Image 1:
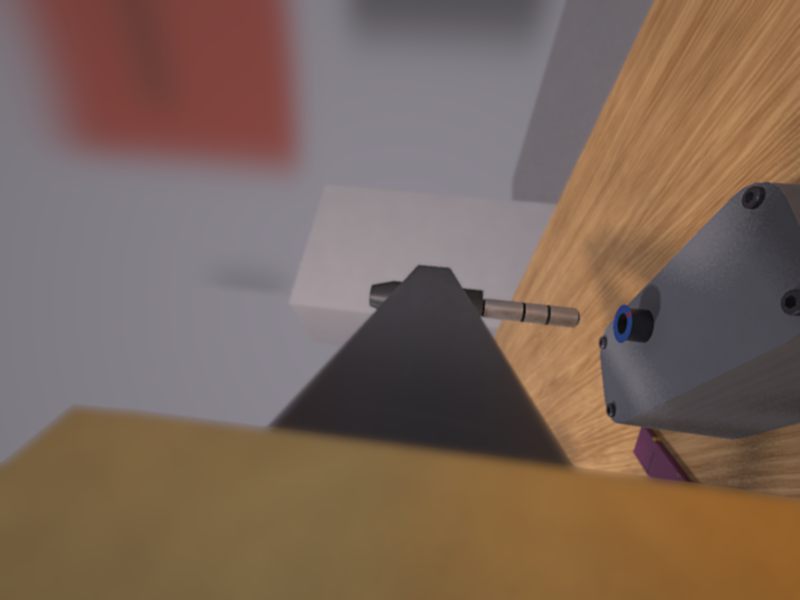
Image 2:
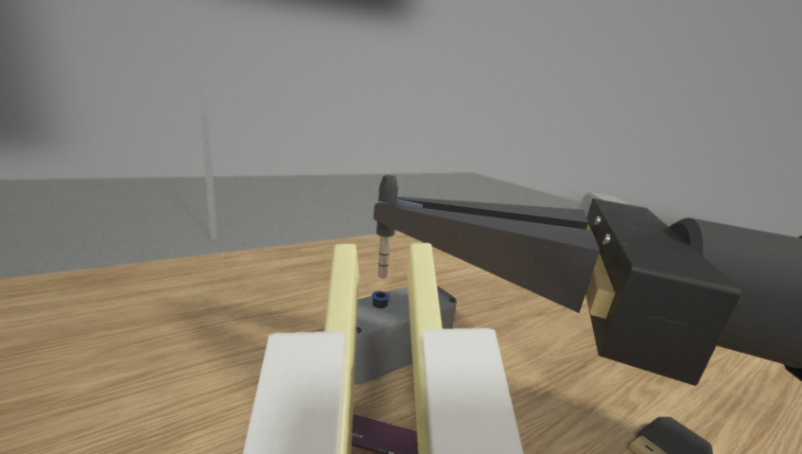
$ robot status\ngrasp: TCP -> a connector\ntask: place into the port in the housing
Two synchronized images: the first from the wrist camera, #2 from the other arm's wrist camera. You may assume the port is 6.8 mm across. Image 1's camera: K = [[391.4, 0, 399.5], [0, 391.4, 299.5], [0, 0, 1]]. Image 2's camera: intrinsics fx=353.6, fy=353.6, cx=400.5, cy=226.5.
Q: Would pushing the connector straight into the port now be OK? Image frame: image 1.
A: Yes. It's lined up and straight, so push it straight in.
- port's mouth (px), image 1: [622, 323]
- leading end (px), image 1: [577, 318]
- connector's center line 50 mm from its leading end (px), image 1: [419, 300]
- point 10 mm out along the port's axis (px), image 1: [588, 319]
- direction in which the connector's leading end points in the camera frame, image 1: [0.99, 0.11, -0.11]
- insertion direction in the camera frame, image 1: [0.99, 0.11, -0.10]
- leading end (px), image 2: [382, 277]
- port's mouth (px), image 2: [380, 295]
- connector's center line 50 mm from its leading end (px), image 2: [387, 202]
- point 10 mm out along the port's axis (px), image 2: [381, 281]
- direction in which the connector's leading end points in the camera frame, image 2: [-0.08, 0.94, 0.32]
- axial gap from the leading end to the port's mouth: 13.4 mm
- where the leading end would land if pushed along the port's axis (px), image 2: [380, 295]
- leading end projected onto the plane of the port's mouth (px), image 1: [622, 323]
